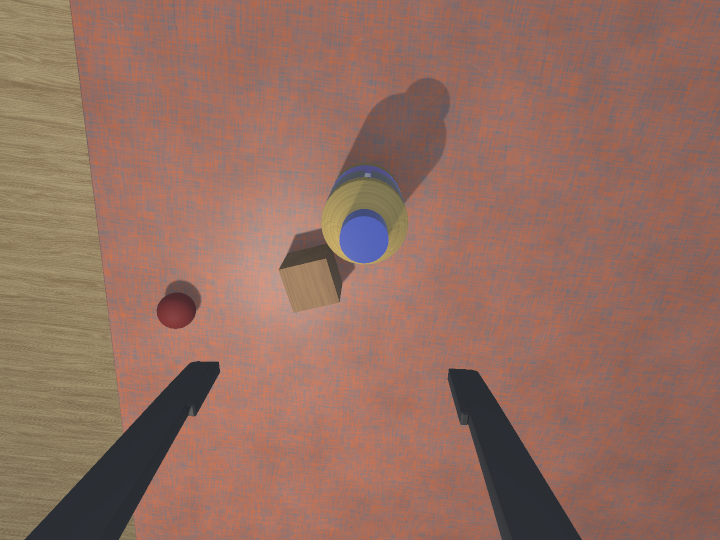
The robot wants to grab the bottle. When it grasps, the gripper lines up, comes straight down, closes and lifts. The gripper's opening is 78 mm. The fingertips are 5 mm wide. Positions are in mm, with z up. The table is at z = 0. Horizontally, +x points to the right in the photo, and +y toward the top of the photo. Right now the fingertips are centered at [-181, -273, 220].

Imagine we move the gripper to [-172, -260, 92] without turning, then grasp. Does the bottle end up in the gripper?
Yes.
